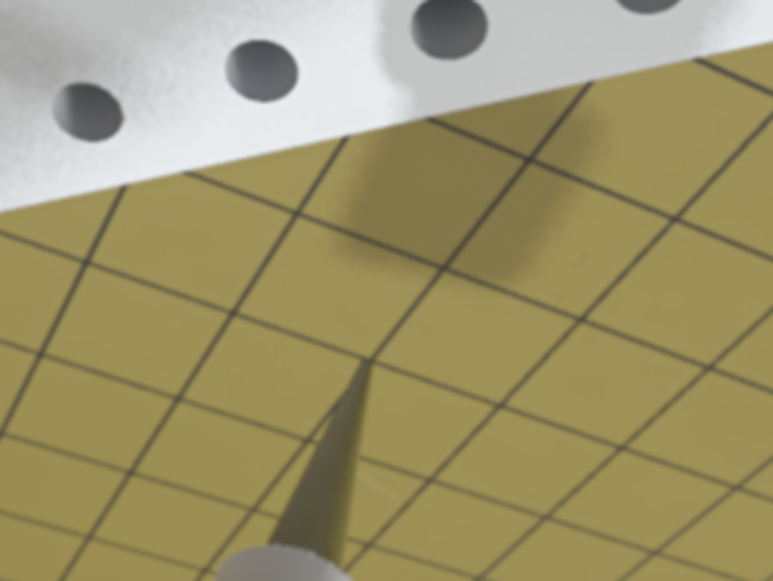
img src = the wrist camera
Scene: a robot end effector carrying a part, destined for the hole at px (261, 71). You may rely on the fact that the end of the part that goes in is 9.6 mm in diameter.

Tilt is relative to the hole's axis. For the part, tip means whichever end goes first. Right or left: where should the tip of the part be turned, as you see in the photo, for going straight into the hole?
left

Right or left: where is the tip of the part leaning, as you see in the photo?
right

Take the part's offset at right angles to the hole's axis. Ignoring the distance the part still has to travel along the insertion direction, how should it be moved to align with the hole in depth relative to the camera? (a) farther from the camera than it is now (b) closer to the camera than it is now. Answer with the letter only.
b

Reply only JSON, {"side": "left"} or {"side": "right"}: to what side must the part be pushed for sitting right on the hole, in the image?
{"side": "left"}

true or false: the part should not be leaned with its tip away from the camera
true
